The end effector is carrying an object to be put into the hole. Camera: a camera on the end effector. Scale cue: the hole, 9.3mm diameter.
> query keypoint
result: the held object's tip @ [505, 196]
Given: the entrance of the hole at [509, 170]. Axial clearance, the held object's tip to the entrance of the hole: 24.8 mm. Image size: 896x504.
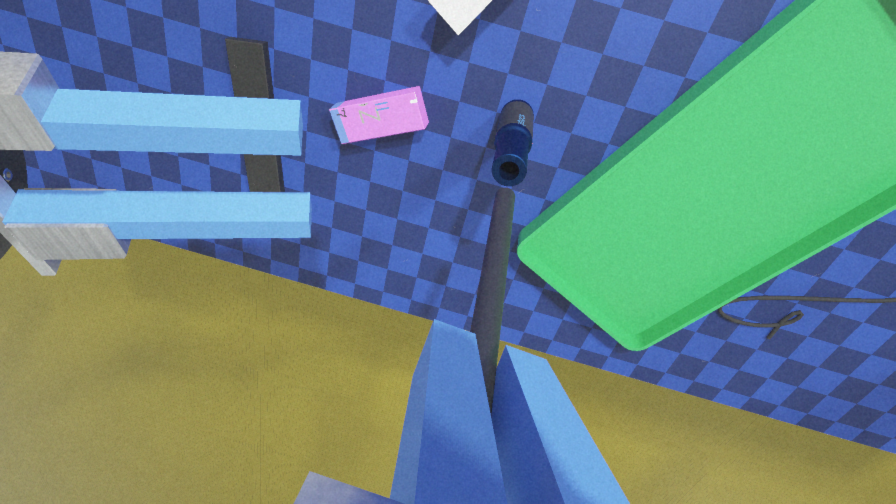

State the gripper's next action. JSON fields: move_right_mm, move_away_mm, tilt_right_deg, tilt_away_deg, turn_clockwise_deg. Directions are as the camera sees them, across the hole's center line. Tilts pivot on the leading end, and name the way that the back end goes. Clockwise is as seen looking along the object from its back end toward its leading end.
{"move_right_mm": 0.1, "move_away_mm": -0.2, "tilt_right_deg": 0, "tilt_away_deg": 0, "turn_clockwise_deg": 0}
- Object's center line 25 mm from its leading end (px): [500, 227]
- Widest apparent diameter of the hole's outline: 21 px
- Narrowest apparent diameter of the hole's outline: 19 px
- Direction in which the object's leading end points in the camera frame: [0.16, -0.55, 0.82]
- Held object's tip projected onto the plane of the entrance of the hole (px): [508, 171]
